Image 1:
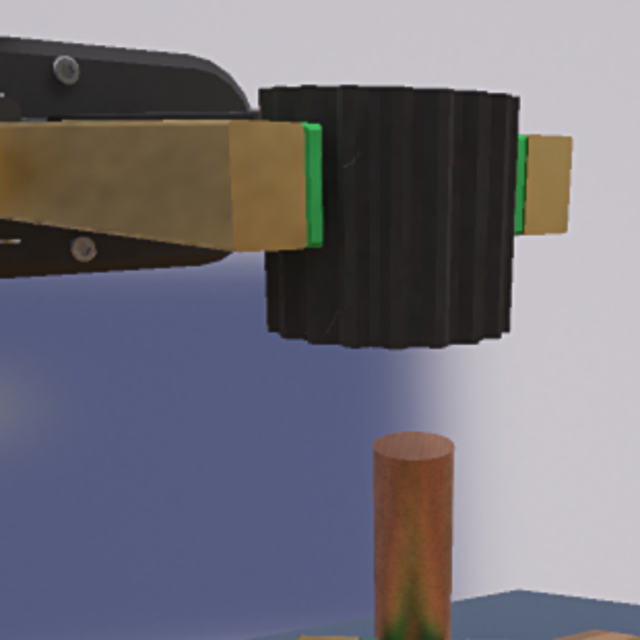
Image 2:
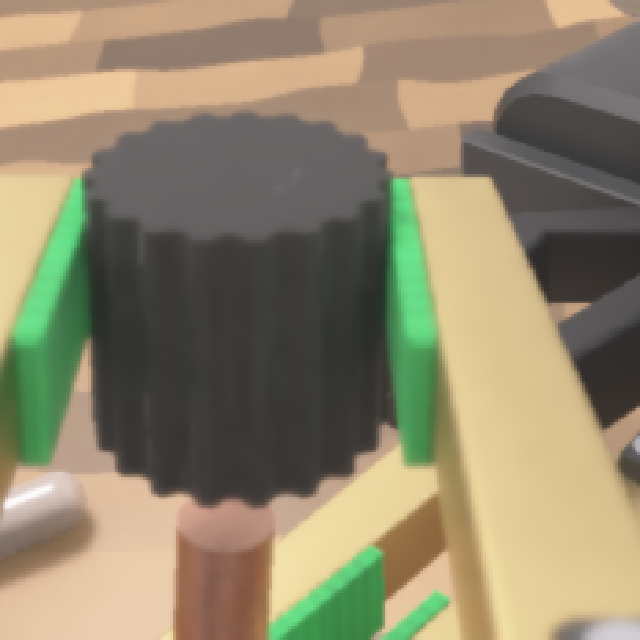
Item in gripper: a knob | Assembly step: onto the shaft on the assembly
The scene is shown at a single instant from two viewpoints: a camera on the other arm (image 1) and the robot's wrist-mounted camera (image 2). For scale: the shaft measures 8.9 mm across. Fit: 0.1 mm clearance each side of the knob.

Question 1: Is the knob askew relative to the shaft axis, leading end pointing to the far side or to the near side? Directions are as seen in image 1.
near side
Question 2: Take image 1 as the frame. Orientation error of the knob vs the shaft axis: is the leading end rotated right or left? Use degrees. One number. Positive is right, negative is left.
-0.4
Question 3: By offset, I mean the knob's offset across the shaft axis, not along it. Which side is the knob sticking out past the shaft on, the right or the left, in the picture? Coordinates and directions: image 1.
left
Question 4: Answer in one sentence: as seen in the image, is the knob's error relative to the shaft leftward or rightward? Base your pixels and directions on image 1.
Its error is leftward.
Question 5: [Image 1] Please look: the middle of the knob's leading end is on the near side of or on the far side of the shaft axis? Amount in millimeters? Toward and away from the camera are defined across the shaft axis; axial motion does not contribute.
far side, 1.5 mm
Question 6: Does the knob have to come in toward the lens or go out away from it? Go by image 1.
in
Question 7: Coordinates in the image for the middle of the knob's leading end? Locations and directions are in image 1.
(389, 326)
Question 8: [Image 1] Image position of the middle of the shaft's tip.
(413, 445)
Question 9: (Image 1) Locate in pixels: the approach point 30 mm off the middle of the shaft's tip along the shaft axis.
(414, 151)
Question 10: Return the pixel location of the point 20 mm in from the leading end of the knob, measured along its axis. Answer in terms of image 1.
(389, 121)
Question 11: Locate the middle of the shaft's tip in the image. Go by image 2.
(226, 519)
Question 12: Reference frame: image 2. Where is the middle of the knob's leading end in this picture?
(240, 411)
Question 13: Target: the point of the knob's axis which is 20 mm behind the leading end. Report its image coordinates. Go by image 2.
(238, 196)
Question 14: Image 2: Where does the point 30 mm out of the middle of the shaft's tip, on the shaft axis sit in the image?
(239, 207)
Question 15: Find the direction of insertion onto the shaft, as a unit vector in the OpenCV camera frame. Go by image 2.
[-0.05, 0.97, 0.23]
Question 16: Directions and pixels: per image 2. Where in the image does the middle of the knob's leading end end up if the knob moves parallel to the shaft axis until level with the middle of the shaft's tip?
(234, 540)
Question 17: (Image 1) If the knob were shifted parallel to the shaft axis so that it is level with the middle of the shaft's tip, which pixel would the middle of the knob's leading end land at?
(389, 440)
